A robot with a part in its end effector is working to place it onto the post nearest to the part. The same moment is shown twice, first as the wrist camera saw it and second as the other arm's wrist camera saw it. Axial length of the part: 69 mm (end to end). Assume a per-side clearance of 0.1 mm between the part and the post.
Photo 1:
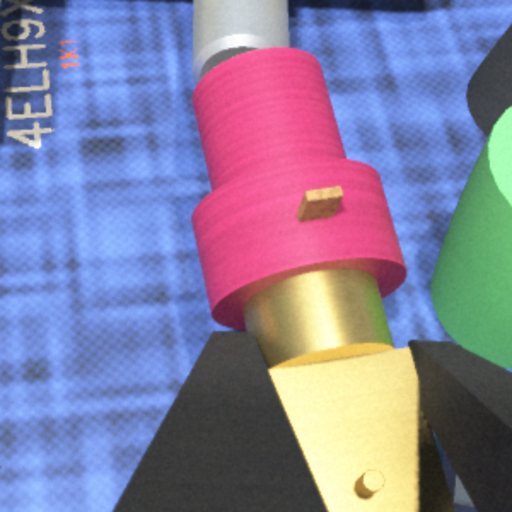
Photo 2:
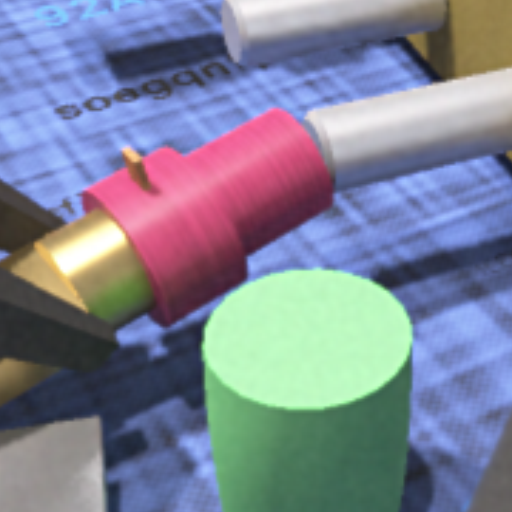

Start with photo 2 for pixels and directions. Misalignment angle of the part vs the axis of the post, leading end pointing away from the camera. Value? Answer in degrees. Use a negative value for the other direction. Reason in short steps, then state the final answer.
If it were straight, the part would be seen about 74° from end-on
It's seen about 71° from end-on
Its rear end leans 74 - 71 = 3° nearer to the camera, so its leading end points further from the camera
Answer: +3
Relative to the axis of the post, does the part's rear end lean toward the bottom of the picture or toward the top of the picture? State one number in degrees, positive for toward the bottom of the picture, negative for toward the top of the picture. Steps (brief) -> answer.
Leading end at (301, 158)
30 mm back along its center line: (143, 248)
If it were straight, that would be at (122, 199)
The difference has a component of 52.7 px toward the bottom of the picture
At about 6.32 px/mm, that's 52.7 / 6.32 = 8.3 mm
Its rear end leans asin(8.3 / 30) = 16° that way, so its leading end points toward the top of the picture
Answer: +16
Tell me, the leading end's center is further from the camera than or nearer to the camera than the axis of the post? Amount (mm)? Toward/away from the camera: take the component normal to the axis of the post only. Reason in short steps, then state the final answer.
Photo 2: leading end at (301, 158), post at (313, 154)
Photo 1: leading end at (256, 86), post at (241, 77)
Let g be the gap along the axis, d the offset away from photo 2's camera, and s the offset downward in photo 2
s ≈ 0.3 mm
In photo 2 it looks 2.0 mm out along the axis: 0.96 g + 0.28 d = 2.0
In photo 1 it looks 2.2 mm across the axis (right is positive): -0.87 d + 0.5 s = 2.2
Solving: g = 2.8 mm, d = -2.4 mm
Answer: Nearer, 2.4 mm
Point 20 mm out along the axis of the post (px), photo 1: (242, 183)
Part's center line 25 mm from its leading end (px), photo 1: (294, 240)
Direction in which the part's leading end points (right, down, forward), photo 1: [-0.17, -0.93, 0.33]
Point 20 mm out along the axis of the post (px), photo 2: (197, 180)
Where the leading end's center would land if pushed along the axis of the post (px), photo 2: (317, 154)
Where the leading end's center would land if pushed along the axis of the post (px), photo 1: (255, 72)
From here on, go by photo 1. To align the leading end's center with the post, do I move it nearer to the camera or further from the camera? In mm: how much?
Further, 0.9 mm
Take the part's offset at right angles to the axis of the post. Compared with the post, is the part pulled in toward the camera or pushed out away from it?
Pulled in
